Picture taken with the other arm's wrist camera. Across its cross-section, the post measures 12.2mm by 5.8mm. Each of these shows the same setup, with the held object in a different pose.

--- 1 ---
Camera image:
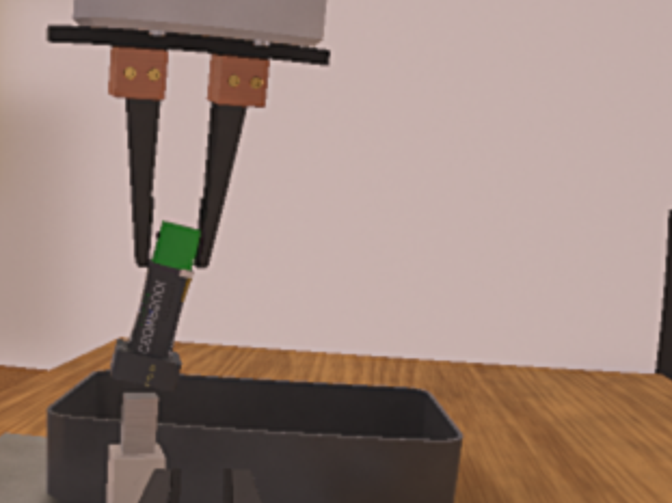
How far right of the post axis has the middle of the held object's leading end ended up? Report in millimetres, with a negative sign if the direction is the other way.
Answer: 0.0
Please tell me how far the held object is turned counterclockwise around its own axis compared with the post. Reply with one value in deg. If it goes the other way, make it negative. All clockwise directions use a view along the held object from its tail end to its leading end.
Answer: -10
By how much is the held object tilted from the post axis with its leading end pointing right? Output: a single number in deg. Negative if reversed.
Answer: -11
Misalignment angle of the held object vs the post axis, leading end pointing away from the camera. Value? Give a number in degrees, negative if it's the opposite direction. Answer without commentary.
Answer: -4
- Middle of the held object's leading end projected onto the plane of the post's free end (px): (140, 395)

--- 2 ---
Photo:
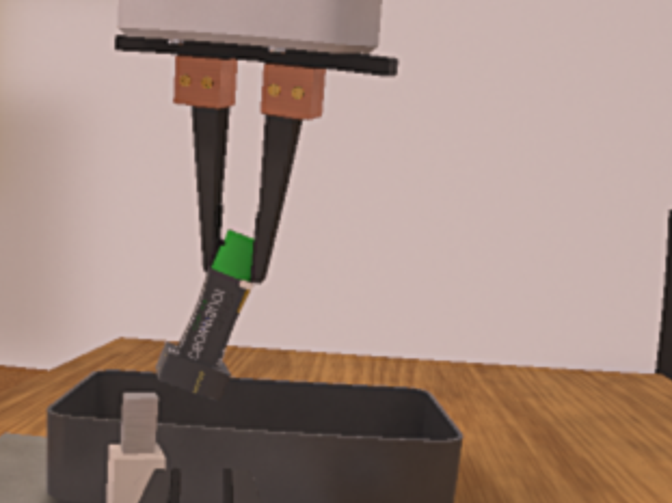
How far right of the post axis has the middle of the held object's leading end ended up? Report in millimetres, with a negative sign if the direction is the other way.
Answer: 16.7
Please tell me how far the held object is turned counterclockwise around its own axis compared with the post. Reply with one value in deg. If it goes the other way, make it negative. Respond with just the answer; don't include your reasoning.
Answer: -10
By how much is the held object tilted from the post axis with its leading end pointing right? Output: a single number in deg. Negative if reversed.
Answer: -17
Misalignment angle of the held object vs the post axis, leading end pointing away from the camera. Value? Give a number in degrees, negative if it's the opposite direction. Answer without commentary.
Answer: -4
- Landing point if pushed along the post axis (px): (185, 401)

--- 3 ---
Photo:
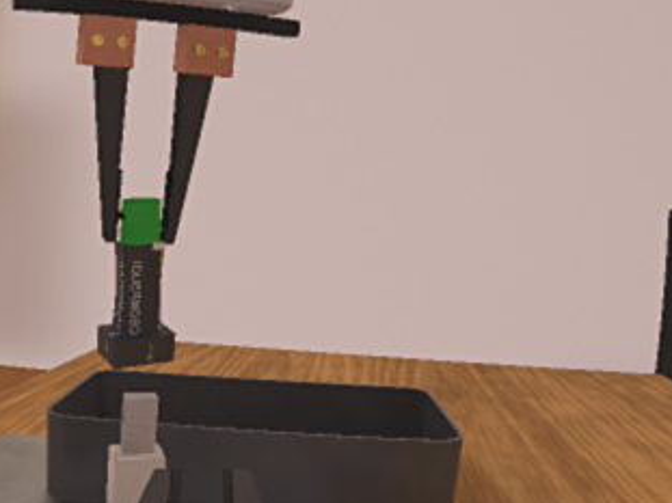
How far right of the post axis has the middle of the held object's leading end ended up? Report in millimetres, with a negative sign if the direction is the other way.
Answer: -2.9
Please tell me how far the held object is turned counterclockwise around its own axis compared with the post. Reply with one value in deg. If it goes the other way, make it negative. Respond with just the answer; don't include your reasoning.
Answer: 13
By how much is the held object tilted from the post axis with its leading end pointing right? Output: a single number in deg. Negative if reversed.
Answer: 1
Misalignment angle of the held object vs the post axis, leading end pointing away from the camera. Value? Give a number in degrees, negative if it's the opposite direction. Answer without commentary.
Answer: 4
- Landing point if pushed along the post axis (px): (132, 396)

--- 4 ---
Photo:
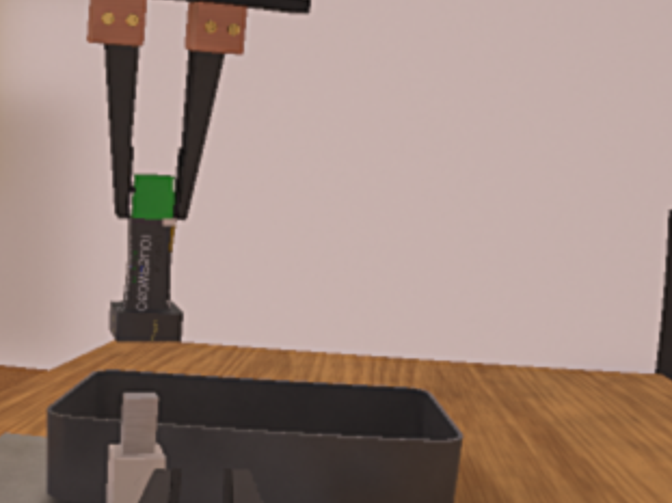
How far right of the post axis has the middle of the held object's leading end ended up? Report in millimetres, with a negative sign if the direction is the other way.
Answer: 0.0
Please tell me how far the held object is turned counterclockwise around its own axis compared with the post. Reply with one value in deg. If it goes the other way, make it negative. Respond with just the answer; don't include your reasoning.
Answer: 0
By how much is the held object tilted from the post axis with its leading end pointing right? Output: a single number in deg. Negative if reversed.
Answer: 0
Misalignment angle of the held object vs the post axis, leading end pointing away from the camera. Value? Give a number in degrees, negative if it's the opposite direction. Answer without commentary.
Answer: 0
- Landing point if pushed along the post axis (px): (140, 395)

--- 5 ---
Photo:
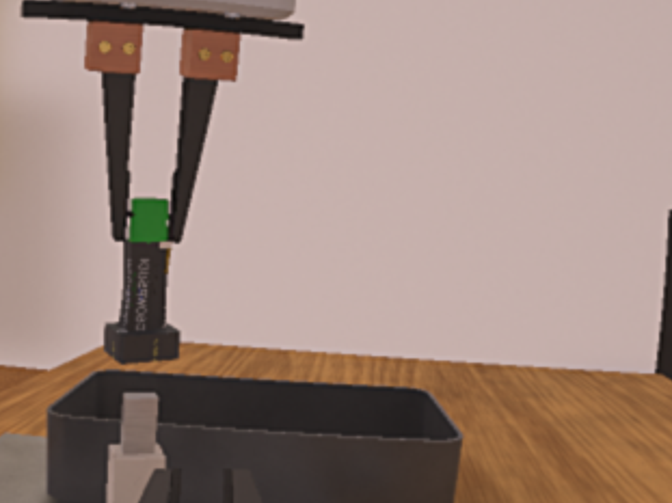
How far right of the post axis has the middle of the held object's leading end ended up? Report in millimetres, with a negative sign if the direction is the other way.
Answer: -1.0
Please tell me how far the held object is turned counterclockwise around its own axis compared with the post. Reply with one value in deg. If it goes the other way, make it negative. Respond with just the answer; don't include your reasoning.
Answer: 13
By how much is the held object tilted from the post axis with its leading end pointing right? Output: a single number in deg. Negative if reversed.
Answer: 0
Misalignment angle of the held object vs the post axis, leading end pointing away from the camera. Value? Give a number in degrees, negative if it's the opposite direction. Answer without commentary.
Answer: 0
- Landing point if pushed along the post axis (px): (138, 391)

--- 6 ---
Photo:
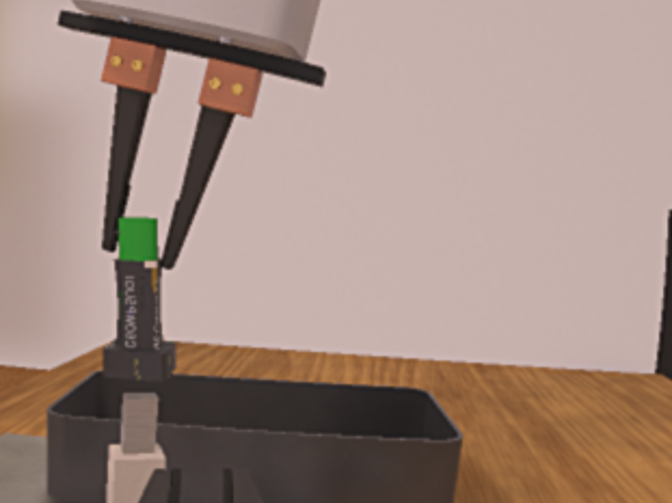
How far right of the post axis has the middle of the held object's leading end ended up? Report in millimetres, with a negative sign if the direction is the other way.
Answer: -0.8
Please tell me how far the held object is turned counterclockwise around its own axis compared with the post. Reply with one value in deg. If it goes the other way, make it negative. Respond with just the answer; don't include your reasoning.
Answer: -30
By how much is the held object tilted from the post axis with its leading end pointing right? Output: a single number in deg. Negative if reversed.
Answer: 4
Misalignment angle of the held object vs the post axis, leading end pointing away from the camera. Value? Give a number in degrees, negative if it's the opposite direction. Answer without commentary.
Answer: -2
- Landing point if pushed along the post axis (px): (138, 390)

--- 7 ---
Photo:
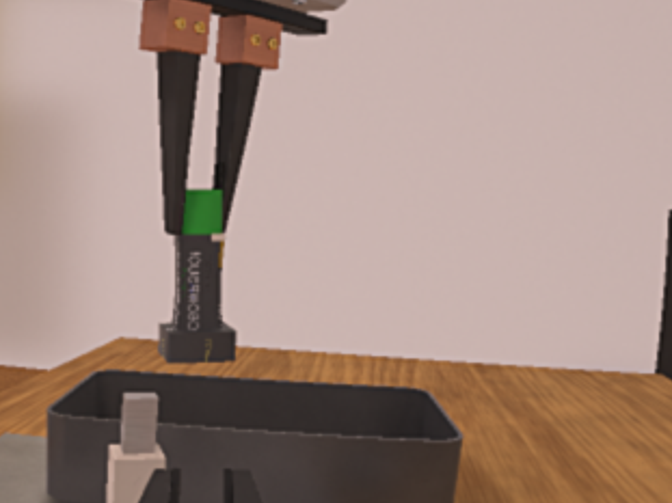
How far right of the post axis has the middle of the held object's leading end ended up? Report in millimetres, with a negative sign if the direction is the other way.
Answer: 18.9
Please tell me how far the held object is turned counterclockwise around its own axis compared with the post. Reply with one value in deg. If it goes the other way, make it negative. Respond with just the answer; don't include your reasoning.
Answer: -1
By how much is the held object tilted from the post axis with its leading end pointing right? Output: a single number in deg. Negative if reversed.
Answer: 3
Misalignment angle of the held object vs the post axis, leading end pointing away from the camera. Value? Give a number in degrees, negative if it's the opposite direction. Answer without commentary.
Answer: -4
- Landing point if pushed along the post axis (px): (191, 411)

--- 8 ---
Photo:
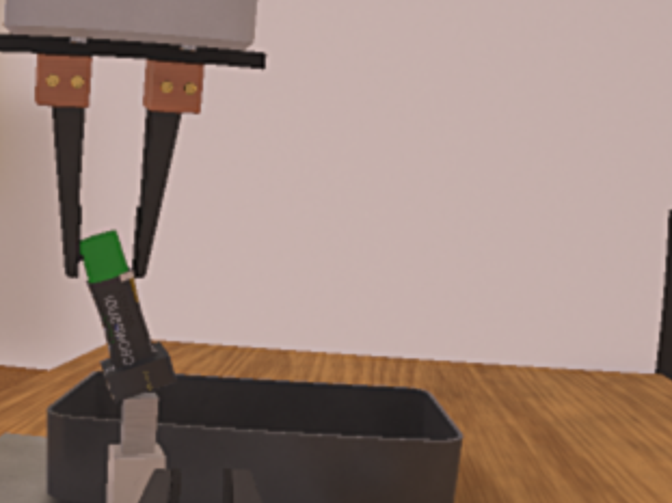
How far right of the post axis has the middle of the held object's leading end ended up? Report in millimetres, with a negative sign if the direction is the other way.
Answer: 0.1
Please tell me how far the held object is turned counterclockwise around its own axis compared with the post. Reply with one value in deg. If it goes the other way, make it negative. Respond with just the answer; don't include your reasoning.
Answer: 0
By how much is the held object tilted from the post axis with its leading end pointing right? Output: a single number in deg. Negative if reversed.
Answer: 19
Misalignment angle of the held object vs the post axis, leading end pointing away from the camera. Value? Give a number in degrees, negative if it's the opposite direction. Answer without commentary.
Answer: 4
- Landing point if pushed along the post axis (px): (141, 395)
